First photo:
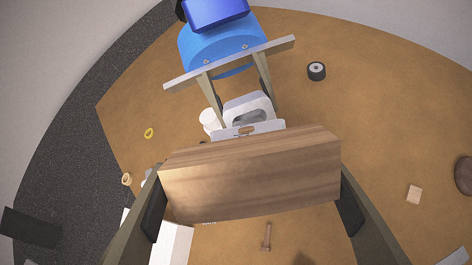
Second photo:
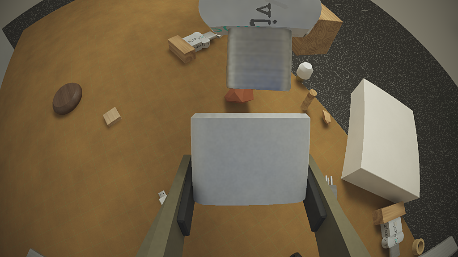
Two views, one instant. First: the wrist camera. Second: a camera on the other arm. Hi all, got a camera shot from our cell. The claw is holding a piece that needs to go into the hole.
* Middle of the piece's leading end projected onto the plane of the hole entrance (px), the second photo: (258, 113)

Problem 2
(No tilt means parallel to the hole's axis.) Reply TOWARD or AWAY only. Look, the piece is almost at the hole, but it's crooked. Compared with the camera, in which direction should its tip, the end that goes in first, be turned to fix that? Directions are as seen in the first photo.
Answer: TOWARD

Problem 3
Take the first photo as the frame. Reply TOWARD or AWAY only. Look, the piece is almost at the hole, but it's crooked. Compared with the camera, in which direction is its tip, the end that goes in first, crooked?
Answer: AWAY

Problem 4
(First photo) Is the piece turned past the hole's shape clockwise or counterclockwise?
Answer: clockwise

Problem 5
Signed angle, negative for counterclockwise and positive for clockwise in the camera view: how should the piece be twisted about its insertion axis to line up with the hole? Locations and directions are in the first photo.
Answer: -10°
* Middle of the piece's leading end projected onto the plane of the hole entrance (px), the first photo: (246, 121)
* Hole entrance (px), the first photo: (249, 120)
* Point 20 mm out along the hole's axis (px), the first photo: (253, 130)
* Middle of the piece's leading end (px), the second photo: (258, 89)

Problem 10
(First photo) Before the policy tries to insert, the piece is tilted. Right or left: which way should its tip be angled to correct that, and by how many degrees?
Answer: Left, 2 degrees

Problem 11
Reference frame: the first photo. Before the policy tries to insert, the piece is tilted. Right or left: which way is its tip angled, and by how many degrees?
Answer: Right, 2 degrees

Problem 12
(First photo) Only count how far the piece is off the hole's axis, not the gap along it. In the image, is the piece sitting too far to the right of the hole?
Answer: No

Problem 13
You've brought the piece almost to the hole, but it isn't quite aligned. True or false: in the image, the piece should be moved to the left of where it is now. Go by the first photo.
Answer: False
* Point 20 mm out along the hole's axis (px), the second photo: (251, 56)
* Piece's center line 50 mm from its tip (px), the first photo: (250, 151)
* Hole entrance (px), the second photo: (251, 113)

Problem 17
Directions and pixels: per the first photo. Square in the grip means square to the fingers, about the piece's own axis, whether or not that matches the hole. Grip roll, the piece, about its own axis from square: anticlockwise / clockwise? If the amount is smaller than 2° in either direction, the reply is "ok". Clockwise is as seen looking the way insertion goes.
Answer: Anticlockwise
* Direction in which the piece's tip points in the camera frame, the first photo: [0.02, -0.27, 0.96]
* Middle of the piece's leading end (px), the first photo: (247, 125)
